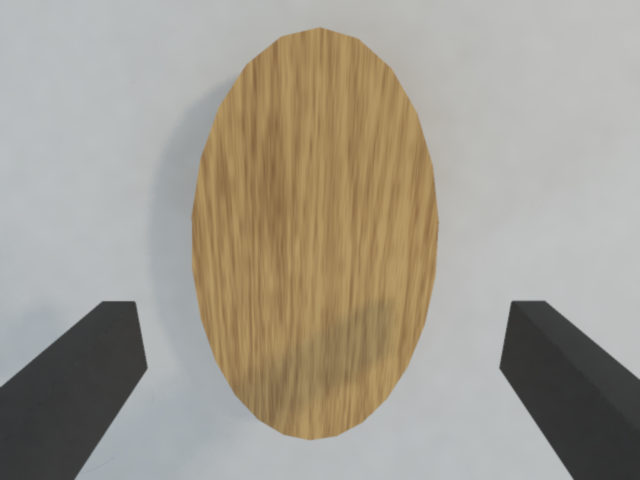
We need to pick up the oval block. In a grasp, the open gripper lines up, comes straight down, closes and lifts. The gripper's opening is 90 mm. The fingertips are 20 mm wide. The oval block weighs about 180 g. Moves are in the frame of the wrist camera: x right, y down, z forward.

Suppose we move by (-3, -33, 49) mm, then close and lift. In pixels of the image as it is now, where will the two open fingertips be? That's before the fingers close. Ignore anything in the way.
(193, 215) and (433, 215)

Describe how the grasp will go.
It's held firmly, and lifts cleanly.

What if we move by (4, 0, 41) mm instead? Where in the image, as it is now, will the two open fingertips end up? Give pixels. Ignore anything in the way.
(205, 307) and (460, 307)

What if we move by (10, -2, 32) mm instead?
(216, 305) and (488, 305)

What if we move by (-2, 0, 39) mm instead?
(188, 308) and (446, 308)

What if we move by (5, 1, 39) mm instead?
(208, 310) and (467, 310)
